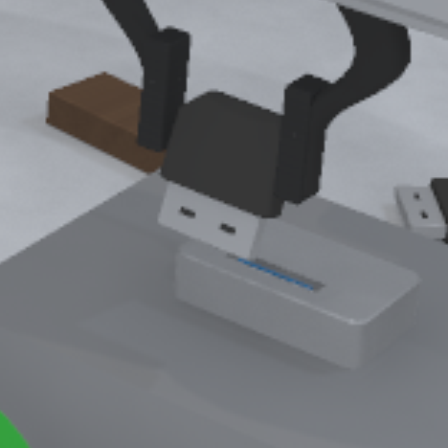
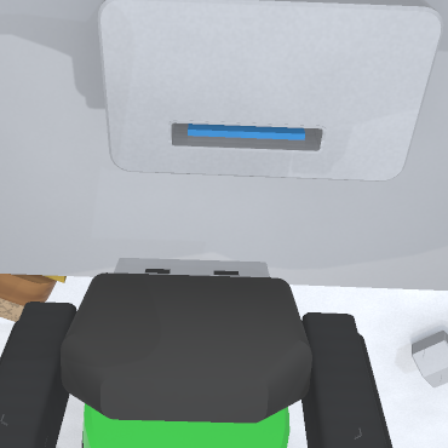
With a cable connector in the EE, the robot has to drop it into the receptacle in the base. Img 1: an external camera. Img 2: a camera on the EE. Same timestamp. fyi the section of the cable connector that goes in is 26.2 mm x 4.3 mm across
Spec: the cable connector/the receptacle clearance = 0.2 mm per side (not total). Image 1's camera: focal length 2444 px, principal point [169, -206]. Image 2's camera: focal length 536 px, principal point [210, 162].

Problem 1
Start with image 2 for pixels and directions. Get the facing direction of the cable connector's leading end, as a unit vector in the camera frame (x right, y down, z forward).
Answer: [0.00, -0.24, 0.97]

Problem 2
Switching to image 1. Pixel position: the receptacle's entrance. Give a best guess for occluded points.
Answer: [275, 270]

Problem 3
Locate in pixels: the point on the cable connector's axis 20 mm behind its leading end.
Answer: [229, 161]

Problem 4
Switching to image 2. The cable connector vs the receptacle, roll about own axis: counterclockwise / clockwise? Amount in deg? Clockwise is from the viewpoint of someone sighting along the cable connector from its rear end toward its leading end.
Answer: 0°

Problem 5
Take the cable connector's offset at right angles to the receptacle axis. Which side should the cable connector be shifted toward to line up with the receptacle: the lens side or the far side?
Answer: the lens side

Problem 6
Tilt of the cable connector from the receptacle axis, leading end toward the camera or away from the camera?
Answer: Away

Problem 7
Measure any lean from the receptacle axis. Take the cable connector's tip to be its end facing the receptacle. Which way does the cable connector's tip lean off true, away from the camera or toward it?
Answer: Away

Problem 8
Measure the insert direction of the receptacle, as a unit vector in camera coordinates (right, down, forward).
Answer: [0.02, -0.55, 0.83]

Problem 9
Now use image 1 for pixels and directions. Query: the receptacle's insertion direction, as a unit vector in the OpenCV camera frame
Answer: [-0.09, 0.95, 0.30]

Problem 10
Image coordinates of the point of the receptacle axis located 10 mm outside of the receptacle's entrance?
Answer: [279, 234]

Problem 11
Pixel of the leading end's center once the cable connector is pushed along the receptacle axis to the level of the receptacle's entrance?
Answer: [200, 289]

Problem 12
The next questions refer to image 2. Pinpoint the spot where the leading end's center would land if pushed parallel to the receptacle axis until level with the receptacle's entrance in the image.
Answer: [195, 223]

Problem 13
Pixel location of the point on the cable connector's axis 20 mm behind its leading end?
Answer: [188, 331]

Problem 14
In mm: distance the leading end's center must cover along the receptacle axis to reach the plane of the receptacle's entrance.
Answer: 12.8 mm

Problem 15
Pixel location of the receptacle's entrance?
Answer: [246, 137]

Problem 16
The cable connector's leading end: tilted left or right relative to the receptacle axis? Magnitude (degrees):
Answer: 1° left

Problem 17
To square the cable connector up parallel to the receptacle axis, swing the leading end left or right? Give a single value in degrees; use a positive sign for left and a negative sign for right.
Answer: -1

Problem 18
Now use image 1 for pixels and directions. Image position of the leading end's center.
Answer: [205, 241]

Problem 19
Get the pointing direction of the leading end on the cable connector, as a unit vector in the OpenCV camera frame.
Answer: [-0.28, 0.96, 0.02]

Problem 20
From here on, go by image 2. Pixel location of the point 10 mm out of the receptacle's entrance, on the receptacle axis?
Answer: [248, 168]

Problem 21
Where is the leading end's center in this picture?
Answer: [192, 270]

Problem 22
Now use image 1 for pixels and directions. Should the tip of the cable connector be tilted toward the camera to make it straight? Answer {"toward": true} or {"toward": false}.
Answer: {"toward": false}

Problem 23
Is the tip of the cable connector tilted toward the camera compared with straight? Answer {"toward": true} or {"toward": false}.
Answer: {"toward": true}
